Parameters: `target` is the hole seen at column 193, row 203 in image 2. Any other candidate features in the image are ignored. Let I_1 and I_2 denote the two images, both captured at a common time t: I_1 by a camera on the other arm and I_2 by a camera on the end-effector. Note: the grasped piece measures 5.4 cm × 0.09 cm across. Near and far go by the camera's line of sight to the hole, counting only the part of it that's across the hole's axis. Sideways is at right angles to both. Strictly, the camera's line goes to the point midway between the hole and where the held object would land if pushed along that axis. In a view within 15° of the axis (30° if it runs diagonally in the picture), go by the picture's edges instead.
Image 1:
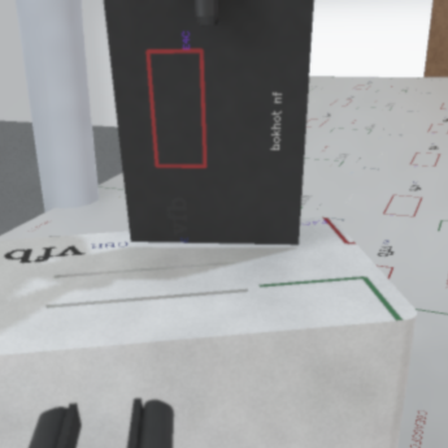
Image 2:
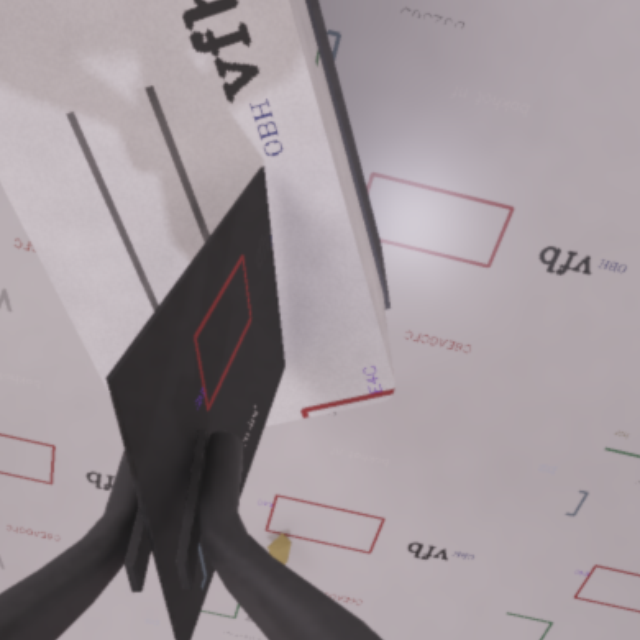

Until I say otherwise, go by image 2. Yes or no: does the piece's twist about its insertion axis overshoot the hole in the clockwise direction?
Yes
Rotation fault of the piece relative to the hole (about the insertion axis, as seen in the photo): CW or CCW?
CW
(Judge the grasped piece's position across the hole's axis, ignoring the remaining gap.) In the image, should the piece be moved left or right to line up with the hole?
Left
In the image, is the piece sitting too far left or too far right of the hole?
Right
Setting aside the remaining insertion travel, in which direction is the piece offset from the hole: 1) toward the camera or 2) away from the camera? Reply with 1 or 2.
2
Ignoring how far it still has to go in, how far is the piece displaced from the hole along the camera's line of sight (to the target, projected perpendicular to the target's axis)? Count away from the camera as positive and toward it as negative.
+9 mm
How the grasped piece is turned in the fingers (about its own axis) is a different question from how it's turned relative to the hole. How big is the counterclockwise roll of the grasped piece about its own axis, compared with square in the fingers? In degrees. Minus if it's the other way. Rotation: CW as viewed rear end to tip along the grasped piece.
0
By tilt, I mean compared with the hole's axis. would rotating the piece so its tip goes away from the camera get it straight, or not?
yes
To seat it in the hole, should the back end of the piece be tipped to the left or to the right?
right
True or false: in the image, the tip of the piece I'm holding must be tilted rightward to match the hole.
False
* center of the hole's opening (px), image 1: (146, 269)
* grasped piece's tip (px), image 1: (213, 243)
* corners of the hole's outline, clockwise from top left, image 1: (54, 275), (235, 261), (236, 263), (53, 278)
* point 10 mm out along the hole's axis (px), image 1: (143, 238)
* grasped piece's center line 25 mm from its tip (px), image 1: (211, 168)
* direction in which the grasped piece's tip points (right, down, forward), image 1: [0.04, 0.82, 0.57]
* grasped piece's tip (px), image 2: (274, 273)
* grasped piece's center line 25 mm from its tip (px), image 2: (251, 324)
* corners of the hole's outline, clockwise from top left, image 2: (145, 89), (153, 86), (235, 301), (227, 303)
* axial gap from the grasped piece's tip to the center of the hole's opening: 1 mm
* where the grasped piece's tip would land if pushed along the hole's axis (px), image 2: (275, 271)
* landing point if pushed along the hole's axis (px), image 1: (213, 247)
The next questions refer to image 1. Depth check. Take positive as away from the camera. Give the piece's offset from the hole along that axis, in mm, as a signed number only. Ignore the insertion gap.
+15
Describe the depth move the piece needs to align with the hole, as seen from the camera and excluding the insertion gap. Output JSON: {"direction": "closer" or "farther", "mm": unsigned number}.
{"direction": "closer", "mm": 15}
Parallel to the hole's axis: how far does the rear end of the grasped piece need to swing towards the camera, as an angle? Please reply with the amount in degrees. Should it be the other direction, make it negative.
-7
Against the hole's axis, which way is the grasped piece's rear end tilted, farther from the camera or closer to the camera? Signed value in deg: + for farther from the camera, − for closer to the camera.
-7
